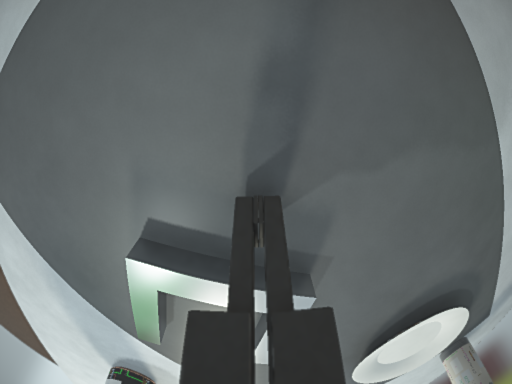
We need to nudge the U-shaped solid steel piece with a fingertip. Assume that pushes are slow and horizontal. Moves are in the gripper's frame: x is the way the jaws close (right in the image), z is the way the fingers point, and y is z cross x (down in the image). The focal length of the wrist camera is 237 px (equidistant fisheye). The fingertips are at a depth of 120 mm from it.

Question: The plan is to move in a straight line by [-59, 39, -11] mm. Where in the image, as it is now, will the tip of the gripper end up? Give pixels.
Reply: [165, 266]

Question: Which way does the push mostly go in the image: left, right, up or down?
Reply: left

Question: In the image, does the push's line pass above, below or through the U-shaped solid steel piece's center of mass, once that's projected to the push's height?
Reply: Above it

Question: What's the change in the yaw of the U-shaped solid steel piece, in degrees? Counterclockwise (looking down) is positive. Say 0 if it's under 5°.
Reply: 18
